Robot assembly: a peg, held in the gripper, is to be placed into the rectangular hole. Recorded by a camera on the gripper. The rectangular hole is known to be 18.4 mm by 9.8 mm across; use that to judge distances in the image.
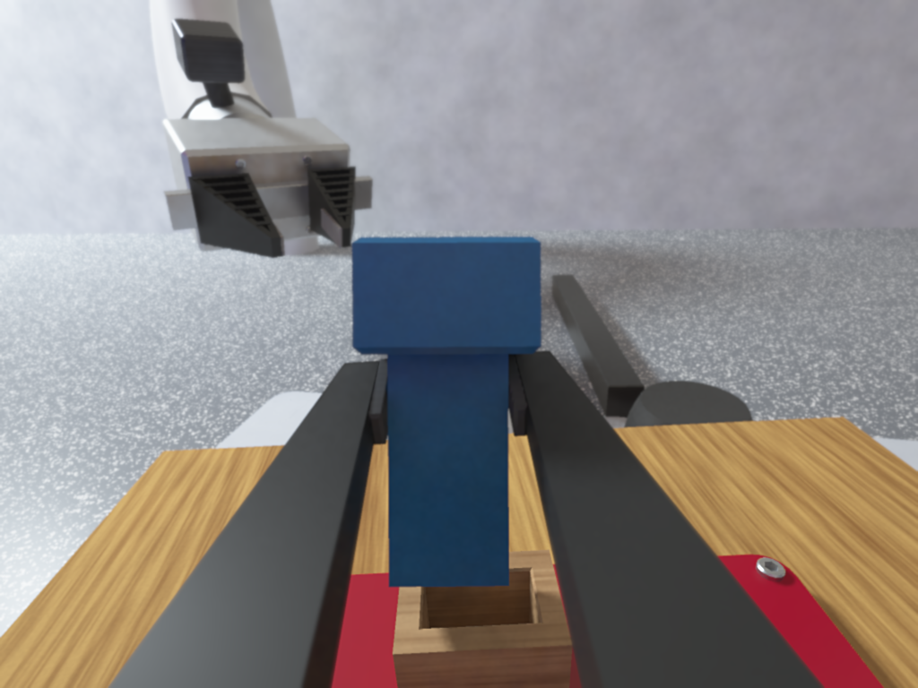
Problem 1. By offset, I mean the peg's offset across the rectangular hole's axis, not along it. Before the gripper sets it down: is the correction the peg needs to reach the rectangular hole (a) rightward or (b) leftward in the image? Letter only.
a
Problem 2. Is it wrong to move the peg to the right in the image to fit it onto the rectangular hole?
No
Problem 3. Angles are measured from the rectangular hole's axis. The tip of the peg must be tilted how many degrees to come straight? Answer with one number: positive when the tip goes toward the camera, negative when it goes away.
-24°
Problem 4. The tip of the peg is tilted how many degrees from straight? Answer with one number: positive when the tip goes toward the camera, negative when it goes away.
+24°
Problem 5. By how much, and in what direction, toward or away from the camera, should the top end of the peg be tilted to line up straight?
24° toward the camera
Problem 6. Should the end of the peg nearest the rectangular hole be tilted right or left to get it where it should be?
right
